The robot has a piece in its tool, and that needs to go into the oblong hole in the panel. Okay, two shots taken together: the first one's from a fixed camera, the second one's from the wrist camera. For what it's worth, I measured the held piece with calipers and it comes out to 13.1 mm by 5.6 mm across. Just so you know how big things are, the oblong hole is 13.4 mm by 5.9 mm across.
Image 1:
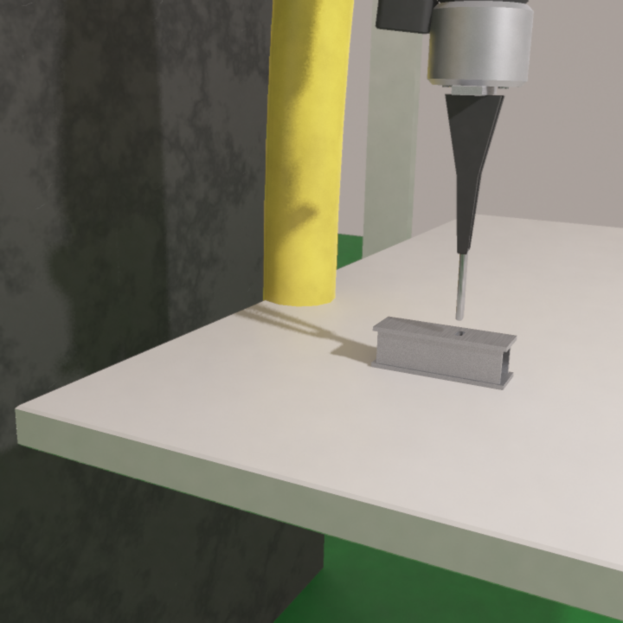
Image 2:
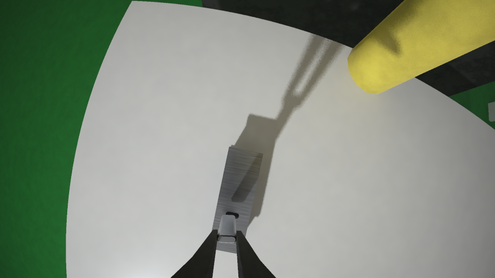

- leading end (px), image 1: (459, 318)
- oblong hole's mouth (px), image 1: (460, 333)
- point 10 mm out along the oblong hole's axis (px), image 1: (460, 321)
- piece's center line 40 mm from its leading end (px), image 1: (463, 267)
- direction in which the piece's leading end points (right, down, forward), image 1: [-0.01, 0.96, 0.28]
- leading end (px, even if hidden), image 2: (228, 217)
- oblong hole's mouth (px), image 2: (232, 215)
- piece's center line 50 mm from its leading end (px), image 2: (227, 234)
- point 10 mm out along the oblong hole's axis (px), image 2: (232, 217)
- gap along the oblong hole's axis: 13.0 mm
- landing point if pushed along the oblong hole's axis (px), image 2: (228, 214)
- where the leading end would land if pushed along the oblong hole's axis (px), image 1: (458, 334)
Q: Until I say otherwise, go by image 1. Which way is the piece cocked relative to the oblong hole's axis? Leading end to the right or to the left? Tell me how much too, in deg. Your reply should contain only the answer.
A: right, 0.3 deg
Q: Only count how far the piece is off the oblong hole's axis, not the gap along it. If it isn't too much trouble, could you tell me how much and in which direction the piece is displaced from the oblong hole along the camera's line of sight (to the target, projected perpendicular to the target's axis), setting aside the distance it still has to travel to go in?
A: 3.7 mm toward the camera
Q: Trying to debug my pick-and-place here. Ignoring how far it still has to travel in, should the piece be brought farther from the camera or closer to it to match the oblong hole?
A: Farther
